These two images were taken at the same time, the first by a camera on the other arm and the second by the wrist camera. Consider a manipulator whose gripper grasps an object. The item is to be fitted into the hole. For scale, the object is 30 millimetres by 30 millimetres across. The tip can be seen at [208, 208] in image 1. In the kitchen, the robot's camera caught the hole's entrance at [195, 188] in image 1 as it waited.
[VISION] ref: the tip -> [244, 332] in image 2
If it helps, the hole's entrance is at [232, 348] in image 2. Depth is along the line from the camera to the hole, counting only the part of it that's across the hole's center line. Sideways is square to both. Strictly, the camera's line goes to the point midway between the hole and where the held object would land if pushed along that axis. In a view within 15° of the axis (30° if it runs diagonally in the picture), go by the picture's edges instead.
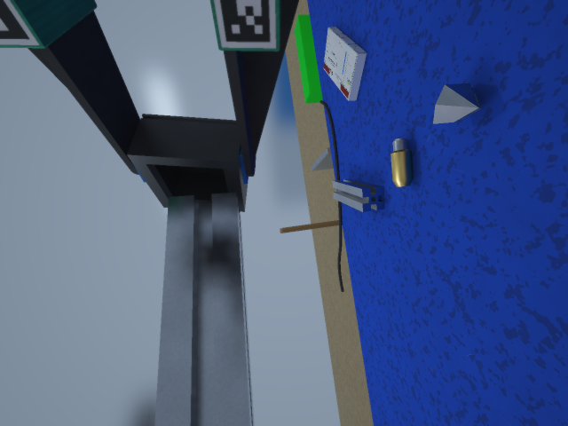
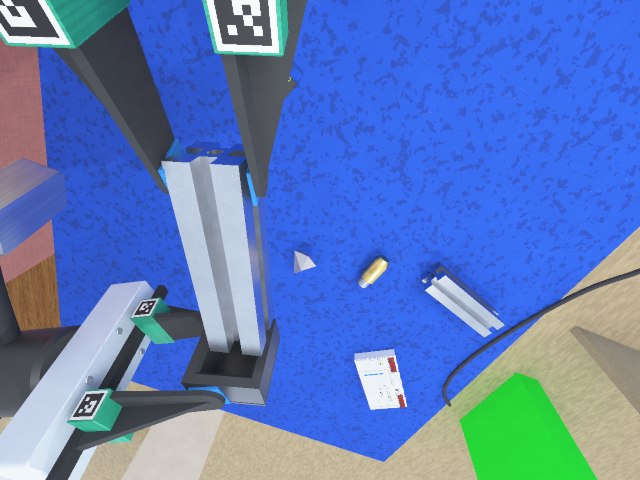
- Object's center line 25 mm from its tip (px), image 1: [209, 257]
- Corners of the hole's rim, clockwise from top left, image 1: [152, 167], [222, 171], [230, 204], [173, 201]
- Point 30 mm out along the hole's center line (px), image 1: [183, 245]
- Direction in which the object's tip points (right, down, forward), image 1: [-0.12, -0.90, 0.41]
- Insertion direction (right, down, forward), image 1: [0.03, -0.89, 0.46]
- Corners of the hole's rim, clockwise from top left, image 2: [217, 325], [262, 327], [249, 374], [198, 370]
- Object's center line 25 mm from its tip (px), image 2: [239, 303]
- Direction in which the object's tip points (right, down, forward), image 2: [-0.03, 0.85, 0.53]
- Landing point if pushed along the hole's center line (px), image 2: [246, 339]
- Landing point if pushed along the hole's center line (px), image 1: [211, 196]
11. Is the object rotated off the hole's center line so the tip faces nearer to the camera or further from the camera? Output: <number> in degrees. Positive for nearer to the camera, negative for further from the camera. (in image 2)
6
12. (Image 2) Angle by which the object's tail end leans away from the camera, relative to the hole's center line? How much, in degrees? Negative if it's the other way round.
6
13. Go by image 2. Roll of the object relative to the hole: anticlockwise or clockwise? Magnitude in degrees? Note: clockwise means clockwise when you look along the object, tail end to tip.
0°
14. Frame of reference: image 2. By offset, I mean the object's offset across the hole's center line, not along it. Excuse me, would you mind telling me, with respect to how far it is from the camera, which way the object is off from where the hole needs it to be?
Too far from the camera
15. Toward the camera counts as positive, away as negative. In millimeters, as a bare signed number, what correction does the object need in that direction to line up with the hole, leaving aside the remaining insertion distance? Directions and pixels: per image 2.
1.2
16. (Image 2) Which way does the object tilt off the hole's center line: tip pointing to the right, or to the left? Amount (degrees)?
7° left
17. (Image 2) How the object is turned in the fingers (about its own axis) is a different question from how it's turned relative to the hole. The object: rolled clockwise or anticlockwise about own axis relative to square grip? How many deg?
5° clockwise
